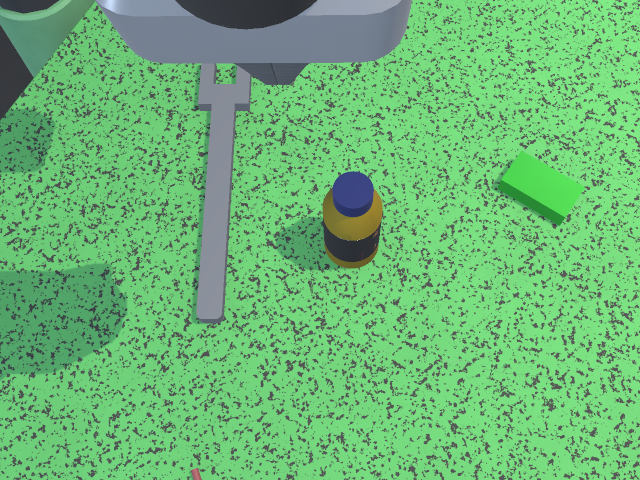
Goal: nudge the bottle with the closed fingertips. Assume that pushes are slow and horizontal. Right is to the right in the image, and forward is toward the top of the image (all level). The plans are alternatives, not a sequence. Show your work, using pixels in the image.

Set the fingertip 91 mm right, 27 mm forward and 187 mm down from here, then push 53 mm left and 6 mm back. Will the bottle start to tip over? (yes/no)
Center of mass: (352, 221)
Path: (429, 189) to (353, 197)
The push is 85 mm up, and the edge of the base is 21 mm past the center of mass.
Tipping takes table friction over about 0.2, and most tables have more.
Answer: yes

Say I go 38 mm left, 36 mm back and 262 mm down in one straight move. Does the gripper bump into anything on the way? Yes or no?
Path of the gripper's tip: (278, 69) to (251, 309)
Height above the table: 273 mm to 11 mm
Nothing is in the way.
Answer: No

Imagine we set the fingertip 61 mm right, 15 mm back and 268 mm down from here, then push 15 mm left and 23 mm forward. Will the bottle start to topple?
Center of mass: (352, 221)
Path: (382, 284) to (362, 256)
The push is 4 mm up, and the edge of the base is 21 mm past the center of mass.
Tipping takes table friction over about 5.2, and most tables have less.
Answer: No
